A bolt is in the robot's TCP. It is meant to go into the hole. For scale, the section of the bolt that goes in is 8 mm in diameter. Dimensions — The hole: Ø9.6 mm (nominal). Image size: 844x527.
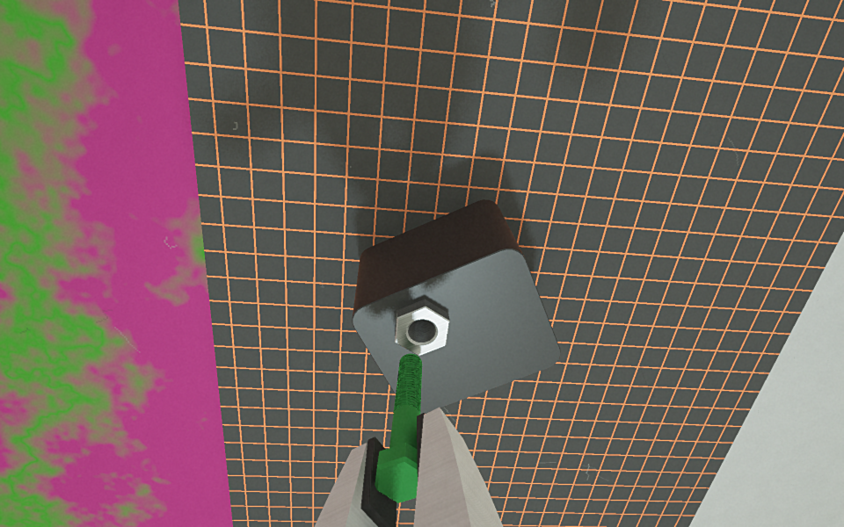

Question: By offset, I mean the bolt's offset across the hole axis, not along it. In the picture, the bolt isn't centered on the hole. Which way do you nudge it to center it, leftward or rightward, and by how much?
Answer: Rightward, 5 mm
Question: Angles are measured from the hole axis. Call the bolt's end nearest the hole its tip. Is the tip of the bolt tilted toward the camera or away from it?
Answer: away
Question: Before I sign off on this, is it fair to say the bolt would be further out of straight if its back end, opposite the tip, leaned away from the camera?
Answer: No
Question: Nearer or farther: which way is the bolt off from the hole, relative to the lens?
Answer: Farther
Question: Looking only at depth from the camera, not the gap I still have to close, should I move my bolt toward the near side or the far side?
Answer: Toward the near side.
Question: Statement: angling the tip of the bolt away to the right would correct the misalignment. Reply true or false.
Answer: false
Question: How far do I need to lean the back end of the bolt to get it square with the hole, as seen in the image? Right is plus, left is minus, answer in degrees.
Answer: 4°
